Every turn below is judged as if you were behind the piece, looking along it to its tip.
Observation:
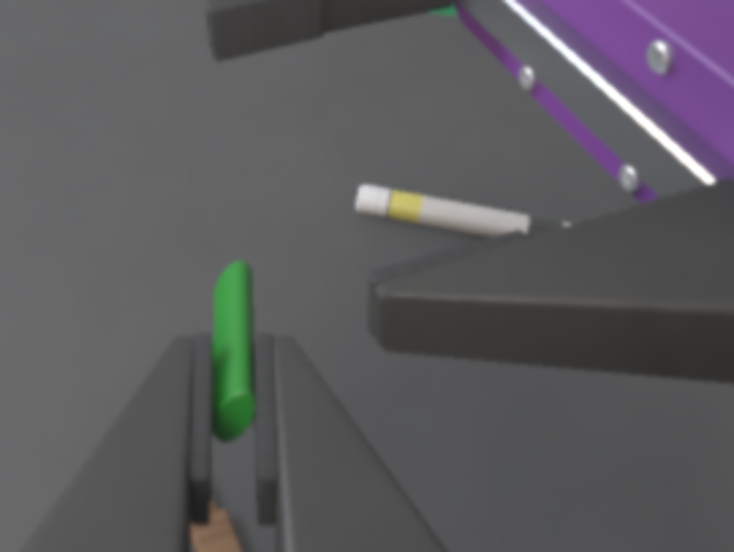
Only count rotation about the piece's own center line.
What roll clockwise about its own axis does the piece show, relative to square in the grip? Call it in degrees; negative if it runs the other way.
19
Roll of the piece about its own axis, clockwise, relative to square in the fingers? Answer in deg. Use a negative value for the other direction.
19
